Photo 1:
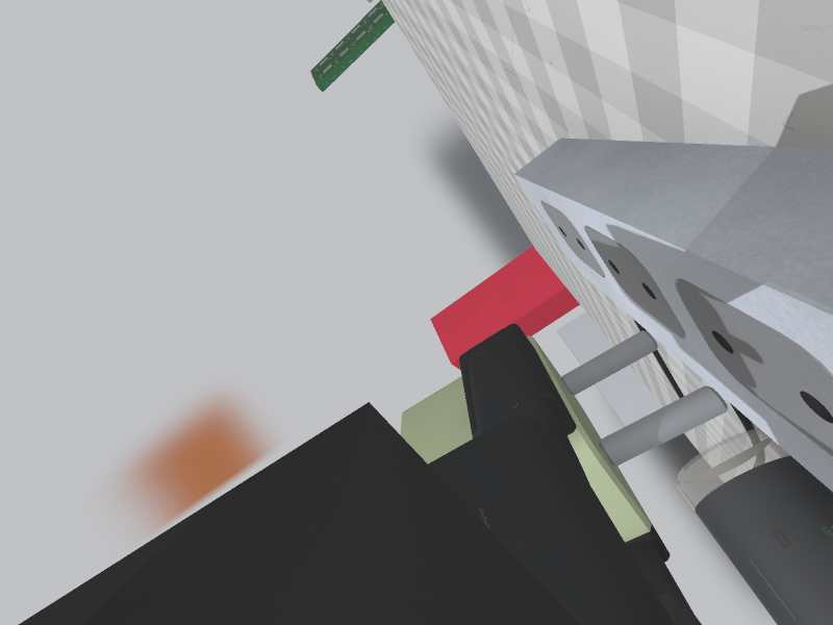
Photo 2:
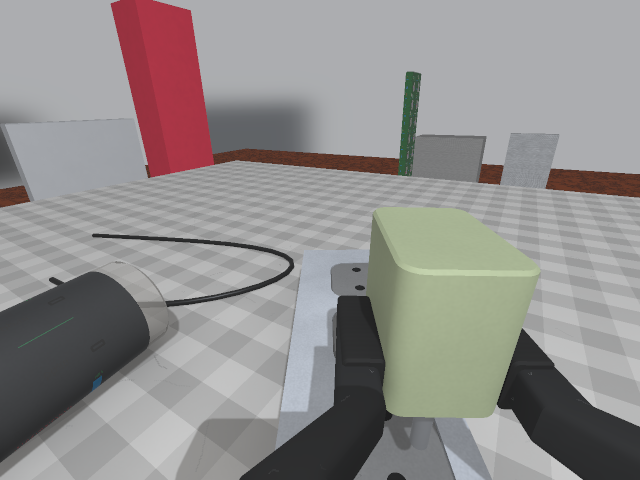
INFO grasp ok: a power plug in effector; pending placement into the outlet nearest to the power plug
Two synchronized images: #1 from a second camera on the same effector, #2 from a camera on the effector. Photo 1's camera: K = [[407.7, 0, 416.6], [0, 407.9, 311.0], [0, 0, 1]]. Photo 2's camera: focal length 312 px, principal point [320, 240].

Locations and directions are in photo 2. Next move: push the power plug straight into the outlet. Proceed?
No. Move the power plug 3.7 mm to the left and 5.6 mm nearer to the camera. Then slide it straight in.

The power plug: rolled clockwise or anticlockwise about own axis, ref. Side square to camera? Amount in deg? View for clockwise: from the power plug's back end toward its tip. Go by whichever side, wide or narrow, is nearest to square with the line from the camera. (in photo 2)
anticlockwise, 22 degrees

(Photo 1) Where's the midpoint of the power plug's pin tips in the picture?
[681, 364]

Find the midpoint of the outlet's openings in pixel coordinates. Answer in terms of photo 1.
[763, 370]

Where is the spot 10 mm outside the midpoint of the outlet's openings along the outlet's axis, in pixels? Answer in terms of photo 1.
[703, 402]

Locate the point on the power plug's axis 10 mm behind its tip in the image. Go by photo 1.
[626, 393]

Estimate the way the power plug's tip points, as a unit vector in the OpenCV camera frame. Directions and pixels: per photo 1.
[0.80, -0.55, -0.24]

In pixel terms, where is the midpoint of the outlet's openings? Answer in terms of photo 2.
[389, 444]

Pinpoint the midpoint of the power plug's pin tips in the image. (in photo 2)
[408, 408]

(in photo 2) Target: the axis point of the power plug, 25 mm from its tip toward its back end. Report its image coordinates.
[421, 335]

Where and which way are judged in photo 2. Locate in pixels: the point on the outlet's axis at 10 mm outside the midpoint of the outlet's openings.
[392, 419]

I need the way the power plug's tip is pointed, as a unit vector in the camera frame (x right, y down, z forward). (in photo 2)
[-0.01, 0.92, 0.40]

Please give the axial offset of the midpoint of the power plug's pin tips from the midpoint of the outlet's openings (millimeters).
8.9 mm

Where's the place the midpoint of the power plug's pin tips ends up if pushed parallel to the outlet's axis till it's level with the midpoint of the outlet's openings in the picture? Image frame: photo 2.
[405, 430]

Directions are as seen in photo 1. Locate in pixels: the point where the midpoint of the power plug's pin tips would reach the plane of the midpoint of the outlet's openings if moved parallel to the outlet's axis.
[732, 335]
